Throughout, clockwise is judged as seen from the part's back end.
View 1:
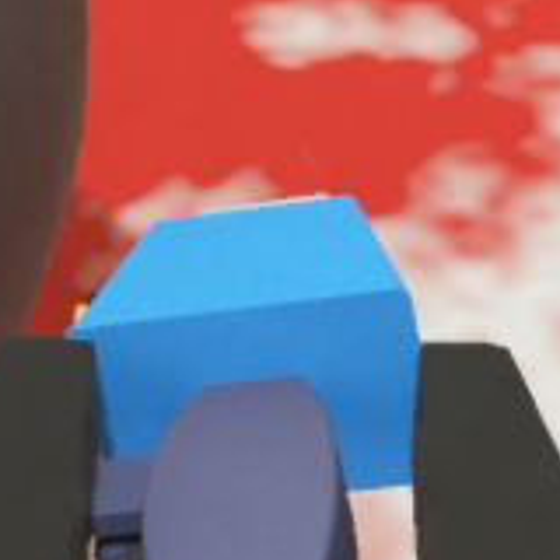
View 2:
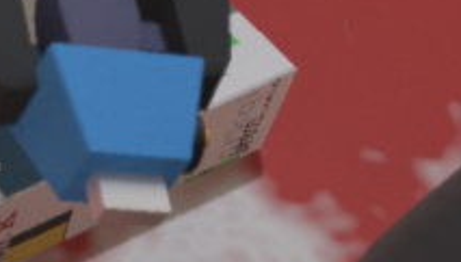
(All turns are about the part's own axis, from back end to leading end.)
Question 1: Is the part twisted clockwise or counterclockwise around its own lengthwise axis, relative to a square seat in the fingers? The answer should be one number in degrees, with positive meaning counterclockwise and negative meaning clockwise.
11

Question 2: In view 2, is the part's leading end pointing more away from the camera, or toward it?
Toward
